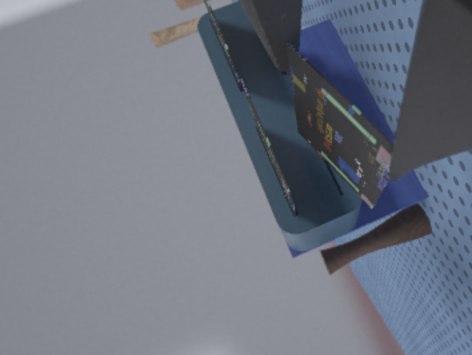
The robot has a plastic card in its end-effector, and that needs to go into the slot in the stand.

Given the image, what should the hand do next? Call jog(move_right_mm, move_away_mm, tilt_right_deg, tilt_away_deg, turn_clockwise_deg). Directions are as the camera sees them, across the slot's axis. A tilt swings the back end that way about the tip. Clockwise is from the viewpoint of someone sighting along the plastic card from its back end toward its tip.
jog(-6.9, 15.0, -1, 4, 19)

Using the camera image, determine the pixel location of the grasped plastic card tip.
[334, 168]

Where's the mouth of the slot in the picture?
[321, 150]

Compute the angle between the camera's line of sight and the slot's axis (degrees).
22°

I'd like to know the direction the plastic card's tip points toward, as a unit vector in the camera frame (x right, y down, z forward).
[0.01, 0.31, 0.95]

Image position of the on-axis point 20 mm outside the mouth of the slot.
[320, 135]

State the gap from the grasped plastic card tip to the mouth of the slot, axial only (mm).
12.2 mm

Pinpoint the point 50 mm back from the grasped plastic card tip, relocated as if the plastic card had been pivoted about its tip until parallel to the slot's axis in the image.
[335, 127]

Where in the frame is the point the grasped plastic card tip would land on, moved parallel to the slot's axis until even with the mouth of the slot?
[334, 176]
